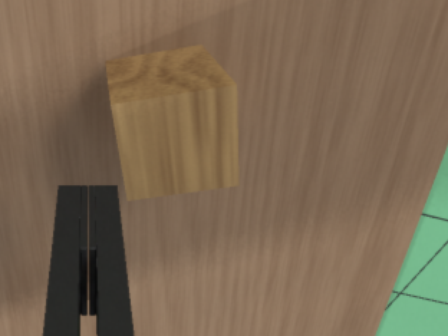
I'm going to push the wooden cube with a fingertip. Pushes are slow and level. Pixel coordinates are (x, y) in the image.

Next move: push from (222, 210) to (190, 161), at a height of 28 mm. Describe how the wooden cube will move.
It slides along with almost no turn.
